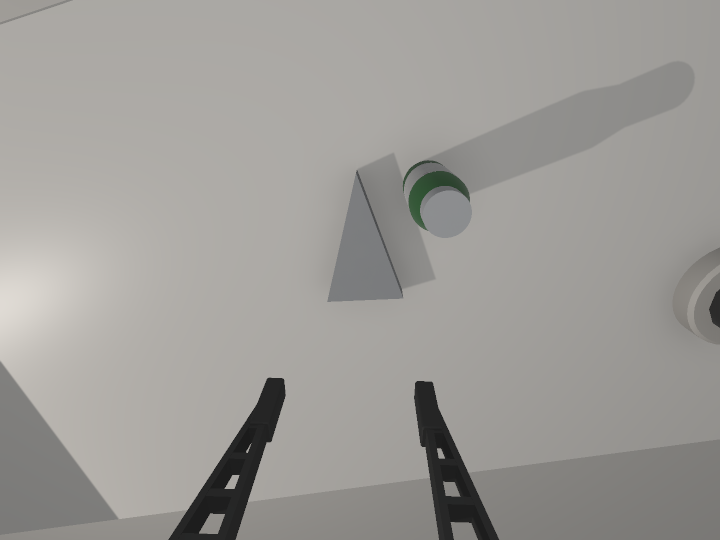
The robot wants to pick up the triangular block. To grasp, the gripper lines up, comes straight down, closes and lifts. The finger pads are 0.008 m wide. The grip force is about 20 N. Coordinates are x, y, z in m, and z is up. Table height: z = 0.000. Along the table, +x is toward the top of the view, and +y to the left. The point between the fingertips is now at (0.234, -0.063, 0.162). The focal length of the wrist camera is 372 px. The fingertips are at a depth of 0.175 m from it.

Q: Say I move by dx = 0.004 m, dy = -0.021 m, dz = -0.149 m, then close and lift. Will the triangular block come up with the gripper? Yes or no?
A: No

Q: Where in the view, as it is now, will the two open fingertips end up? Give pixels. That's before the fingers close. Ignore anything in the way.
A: (349, 260) and (422, 261)

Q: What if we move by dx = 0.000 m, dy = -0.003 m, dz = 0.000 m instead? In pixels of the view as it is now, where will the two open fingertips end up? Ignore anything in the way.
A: (290, 387) and (420, 390)

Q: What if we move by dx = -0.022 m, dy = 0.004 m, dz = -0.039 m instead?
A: (296, 371) and (398, 373)

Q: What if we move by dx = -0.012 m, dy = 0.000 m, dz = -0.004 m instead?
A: (288, 400) and (411, 403)

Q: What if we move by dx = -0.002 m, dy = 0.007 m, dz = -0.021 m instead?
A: (281, 361) and (396, 364)

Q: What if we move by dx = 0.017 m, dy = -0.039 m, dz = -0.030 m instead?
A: (368, 323) and (484, 325)

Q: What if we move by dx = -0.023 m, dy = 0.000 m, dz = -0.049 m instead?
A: (305, 361) and (404, 363)

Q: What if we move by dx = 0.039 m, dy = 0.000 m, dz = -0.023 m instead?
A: (289, 291) and (414, 293)

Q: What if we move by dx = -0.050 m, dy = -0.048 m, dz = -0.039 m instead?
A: (381, 409) and (481, 412)
